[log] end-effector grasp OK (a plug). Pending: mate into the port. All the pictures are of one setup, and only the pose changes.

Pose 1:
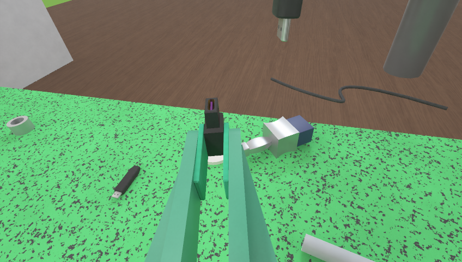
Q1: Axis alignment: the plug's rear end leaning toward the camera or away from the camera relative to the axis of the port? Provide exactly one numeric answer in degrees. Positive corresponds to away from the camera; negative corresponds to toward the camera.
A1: +3
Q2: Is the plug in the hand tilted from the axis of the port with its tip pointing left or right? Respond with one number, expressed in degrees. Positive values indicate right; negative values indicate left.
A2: -5
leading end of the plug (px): (282,38)
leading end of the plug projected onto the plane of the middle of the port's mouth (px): (278,98)
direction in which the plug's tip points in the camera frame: [-0.01, 0.81, 0.58]
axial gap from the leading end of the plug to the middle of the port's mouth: 23.9 mm

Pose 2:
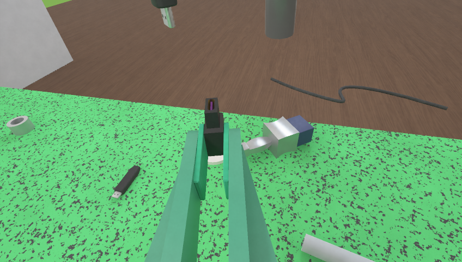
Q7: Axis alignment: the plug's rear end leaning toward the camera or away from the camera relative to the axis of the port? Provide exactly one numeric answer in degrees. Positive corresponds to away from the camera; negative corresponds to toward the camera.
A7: -1
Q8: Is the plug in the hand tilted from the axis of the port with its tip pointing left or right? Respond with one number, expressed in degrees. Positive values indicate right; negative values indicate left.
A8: +1
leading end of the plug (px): (169,25)
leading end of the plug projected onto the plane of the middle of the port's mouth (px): (184,90)
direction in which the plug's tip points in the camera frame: [0.08, 0.76, 0.64]
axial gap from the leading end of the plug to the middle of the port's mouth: 27.8 mm

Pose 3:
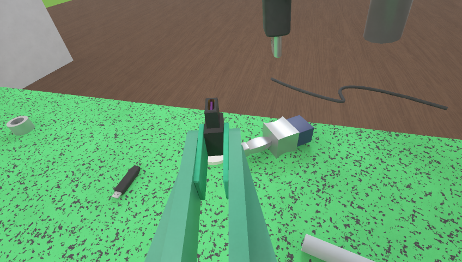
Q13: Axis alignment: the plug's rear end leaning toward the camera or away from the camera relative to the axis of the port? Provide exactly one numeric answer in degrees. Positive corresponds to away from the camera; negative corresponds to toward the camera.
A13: +1
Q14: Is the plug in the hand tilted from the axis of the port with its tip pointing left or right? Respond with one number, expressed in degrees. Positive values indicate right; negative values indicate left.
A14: +3
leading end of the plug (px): (276,53)
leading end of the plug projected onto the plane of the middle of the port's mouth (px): (273,105)
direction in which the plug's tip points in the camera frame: [0.13, 0.78, 0.62]
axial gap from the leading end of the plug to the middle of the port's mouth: 20.6 mm

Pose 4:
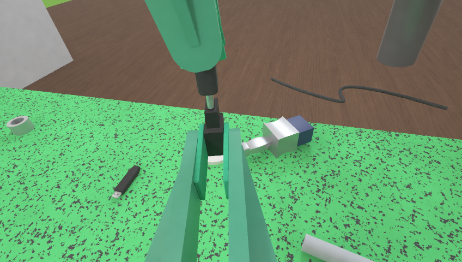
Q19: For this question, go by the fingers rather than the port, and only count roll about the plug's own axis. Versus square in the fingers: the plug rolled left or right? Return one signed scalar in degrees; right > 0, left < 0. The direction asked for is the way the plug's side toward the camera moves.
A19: 0
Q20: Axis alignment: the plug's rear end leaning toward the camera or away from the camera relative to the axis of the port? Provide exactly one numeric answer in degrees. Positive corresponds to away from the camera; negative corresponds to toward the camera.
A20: 0
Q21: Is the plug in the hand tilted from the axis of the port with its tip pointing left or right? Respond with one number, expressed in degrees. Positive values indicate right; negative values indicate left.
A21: 0
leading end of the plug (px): (211,104)
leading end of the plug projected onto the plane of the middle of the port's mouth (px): (211,104)
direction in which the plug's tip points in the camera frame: [0.07, 0.77, 0.63]
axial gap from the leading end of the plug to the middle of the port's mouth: 0.1 mm

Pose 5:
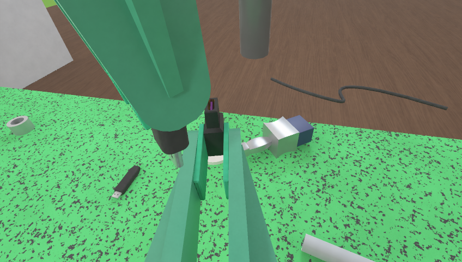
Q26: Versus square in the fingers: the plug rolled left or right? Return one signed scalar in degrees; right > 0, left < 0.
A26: -3
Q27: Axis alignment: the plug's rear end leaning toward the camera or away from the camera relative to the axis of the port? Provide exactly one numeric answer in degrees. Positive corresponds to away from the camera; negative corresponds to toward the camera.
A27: +1
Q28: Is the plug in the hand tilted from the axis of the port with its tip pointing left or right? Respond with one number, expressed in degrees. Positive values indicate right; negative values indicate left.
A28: -4
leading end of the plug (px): (175,159)
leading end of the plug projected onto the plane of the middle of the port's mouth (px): (176,162)
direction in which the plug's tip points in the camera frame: [0.02, 0.80, 0.60]
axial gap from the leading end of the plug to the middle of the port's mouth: 1.2 mm

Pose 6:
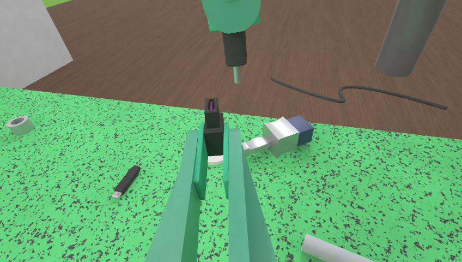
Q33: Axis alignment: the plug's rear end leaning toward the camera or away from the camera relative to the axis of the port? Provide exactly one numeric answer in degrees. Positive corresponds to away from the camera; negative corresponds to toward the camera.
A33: +3
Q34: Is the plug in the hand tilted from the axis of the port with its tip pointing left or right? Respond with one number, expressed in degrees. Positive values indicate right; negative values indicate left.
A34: +1
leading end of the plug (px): (237,79)
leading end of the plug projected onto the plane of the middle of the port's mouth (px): (238,102)
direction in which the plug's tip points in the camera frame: [0.10, 0.81, 0.58]
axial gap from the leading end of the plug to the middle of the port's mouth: 10.2 mm

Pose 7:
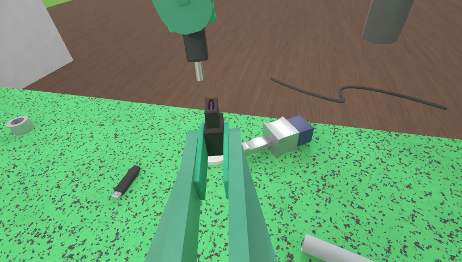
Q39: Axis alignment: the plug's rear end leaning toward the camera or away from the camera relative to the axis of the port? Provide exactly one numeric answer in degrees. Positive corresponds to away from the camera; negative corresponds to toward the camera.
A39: +15
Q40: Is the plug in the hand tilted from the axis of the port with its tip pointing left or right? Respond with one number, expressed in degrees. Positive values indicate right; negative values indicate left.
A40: -2
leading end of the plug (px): (200,79)
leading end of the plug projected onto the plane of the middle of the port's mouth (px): (205,105)
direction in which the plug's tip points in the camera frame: [0.08, 0.91, 0.40]
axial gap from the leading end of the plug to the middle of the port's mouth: 11.8 mm

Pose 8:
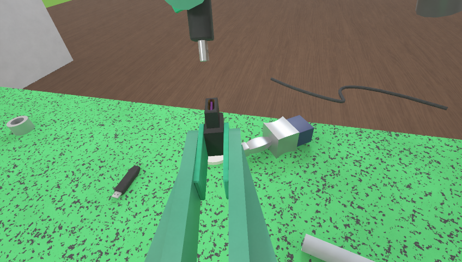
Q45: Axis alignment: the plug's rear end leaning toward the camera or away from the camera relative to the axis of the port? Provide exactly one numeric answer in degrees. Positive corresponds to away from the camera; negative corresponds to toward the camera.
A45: +21
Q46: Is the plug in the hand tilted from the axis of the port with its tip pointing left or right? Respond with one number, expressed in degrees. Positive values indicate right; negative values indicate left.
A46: -3
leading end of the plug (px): (204,61)
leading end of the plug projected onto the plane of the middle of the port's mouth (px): (211,104)
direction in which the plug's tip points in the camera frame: [0.06, 0.95, 0.31]
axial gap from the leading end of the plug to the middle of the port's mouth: 18.2 mm
